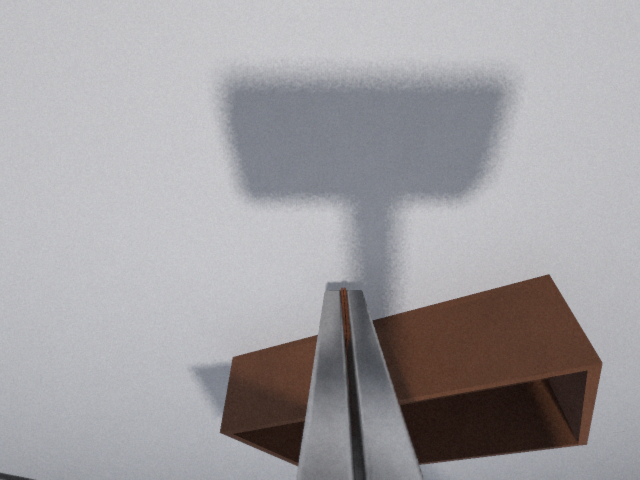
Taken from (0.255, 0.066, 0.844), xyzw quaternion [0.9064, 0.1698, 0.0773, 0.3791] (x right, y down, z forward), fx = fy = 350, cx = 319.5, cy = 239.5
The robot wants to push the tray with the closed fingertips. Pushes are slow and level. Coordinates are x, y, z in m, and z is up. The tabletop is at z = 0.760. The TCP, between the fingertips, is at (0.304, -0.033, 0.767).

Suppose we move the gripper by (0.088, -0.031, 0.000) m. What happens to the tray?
It slides, and turns clockwise by about 40° (seen from above).

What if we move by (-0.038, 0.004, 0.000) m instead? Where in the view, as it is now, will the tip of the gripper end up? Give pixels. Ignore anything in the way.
(245, 270)

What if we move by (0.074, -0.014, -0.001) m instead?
(475, 346)
